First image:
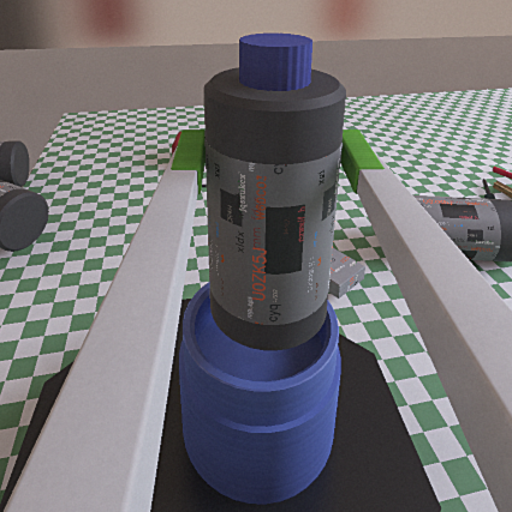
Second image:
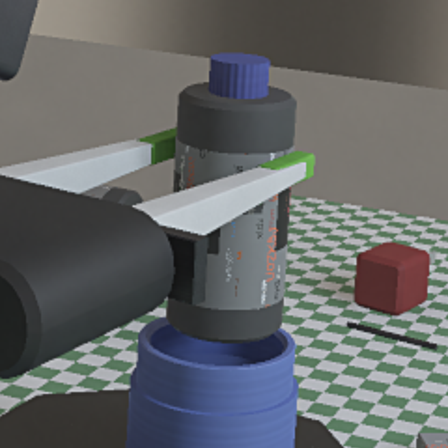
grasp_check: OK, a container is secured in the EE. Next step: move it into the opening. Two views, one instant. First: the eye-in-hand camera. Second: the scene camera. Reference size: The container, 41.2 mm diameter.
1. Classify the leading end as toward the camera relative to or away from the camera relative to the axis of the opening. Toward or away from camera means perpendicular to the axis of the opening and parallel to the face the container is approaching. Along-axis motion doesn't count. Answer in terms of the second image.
toward
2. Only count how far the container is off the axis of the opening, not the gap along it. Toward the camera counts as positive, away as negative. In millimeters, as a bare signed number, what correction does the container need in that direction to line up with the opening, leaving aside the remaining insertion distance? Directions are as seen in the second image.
-1.7
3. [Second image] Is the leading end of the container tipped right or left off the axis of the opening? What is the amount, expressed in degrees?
right, 0.3 degrees
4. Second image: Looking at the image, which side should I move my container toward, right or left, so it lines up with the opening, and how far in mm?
Left, 2.1 mm
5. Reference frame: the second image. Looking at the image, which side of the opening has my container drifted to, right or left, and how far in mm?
Right, 2.1 mm
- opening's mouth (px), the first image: [260, 318]
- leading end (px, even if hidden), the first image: [268, 305]
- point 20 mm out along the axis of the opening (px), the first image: [261, 273]
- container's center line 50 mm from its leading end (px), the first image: [271, 182]
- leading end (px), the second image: [223, 323]
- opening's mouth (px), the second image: [217, 338]
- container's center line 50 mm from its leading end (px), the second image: [232, 186]
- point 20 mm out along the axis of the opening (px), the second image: [220, 284]
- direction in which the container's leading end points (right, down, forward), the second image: [-0.06, 0.99, 0.13]
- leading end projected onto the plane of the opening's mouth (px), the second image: [222, 340]
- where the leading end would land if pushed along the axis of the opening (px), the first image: [267, 319]
